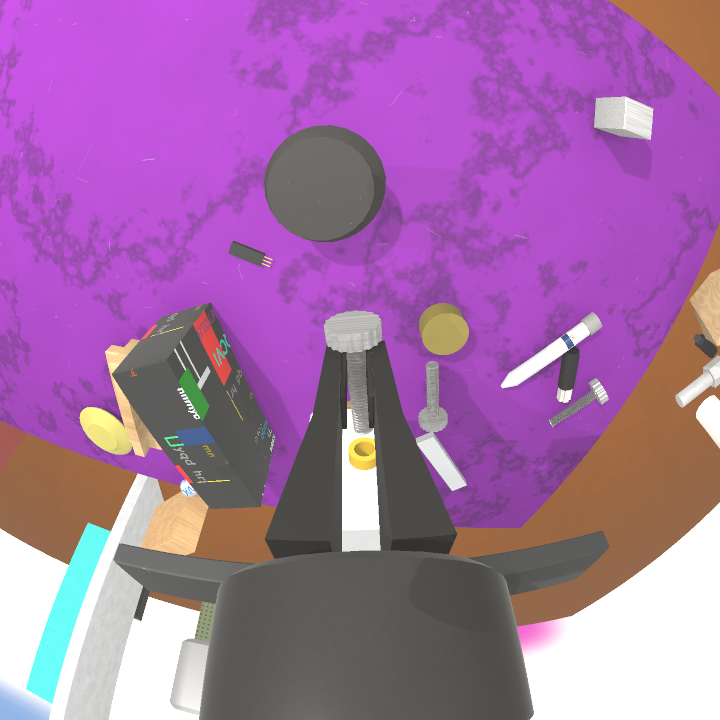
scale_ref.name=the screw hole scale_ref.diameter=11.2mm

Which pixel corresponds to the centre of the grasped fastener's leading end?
(363, 428)

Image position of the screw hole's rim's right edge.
(374, 448)

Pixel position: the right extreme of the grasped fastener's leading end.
(373, 427)

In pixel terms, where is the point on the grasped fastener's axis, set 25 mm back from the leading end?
(359, 388)

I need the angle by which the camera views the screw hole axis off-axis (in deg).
42

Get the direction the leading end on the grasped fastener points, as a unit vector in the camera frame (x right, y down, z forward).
[0.09, 0.86, 0.51]

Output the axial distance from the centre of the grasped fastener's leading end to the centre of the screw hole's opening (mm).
18

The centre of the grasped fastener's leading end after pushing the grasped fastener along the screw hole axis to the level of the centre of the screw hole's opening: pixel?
(364, 452)

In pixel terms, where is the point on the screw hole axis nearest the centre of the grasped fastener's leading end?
(363, 425)

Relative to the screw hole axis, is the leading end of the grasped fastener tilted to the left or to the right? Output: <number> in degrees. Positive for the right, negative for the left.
3

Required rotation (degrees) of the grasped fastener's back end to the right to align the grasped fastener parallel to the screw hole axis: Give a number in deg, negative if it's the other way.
3

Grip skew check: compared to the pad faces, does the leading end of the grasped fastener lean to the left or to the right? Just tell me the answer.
right

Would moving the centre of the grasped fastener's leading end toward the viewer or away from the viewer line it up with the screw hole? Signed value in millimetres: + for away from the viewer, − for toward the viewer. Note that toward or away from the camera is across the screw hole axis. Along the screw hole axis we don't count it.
2

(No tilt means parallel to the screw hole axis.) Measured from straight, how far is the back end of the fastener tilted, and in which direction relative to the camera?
3°, away from the camera

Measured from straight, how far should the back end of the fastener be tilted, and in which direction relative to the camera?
3°, toward the camera
